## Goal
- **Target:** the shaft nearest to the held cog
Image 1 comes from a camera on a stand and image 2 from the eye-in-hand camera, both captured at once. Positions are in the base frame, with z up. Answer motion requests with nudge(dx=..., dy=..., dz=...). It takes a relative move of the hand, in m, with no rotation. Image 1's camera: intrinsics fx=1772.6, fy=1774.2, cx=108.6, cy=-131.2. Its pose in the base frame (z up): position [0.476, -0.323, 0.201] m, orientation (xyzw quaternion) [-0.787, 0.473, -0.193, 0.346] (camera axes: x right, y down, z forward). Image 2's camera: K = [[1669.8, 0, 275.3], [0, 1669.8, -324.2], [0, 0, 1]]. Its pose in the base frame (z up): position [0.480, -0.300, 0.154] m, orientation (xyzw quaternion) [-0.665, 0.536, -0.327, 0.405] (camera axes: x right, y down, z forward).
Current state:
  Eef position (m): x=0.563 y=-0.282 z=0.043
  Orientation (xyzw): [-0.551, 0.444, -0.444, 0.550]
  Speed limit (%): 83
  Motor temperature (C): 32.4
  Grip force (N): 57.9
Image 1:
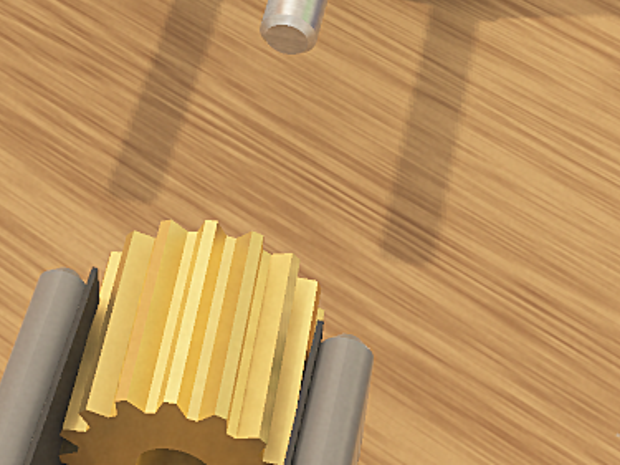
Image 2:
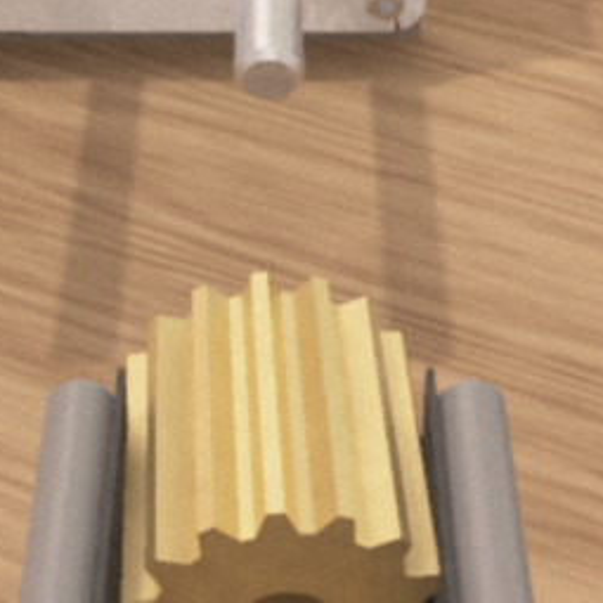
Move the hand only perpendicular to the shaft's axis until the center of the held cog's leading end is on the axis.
nudge(dx=0.000, dy=0.000, dz=0.000)
